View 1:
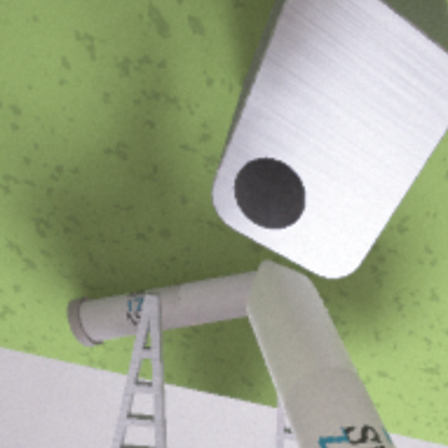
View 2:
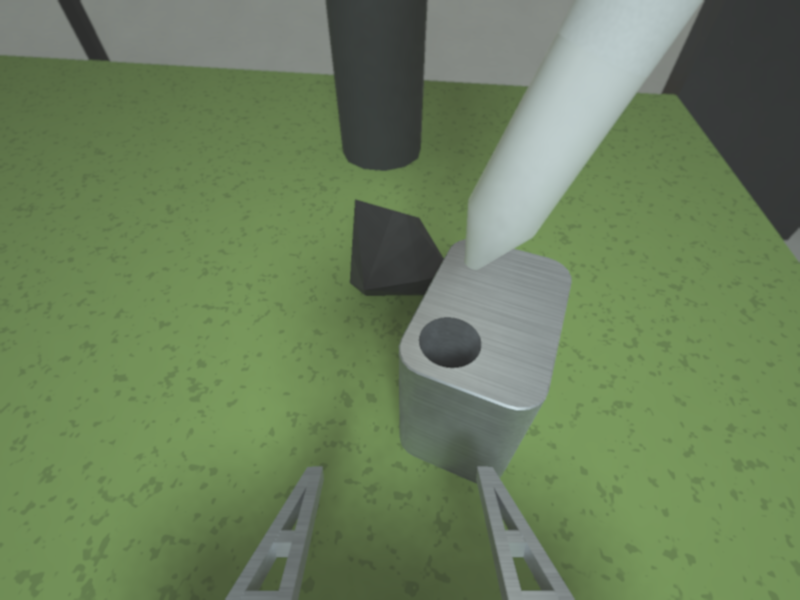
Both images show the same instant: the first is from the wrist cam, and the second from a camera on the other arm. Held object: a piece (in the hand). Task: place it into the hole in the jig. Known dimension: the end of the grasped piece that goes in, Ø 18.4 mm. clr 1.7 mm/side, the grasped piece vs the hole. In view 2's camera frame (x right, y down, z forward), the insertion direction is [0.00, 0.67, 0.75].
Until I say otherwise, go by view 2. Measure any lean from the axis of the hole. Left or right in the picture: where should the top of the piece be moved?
Left
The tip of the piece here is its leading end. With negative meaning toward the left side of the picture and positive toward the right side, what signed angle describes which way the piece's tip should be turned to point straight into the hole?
+18°
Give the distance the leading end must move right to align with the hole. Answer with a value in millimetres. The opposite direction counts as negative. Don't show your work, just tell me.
-2.7
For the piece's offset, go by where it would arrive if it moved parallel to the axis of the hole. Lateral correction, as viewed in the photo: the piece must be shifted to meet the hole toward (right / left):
Left
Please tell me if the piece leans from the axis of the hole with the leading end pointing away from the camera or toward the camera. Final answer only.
toward
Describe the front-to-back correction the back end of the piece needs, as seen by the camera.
Leaning toward the camera
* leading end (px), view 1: (267, 268)
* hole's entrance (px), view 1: (270, 195)
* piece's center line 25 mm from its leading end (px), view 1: (291, 323)
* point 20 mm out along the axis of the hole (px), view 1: (263, 231)
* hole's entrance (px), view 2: (450, 341)
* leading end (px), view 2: (472, 264)
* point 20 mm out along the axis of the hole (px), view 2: (455, 303)
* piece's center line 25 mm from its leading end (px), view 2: (520, 186)
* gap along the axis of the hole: 36.9 mm
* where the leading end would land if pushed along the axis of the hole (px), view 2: (457, 342)
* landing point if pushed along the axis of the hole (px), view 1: (279, 198)
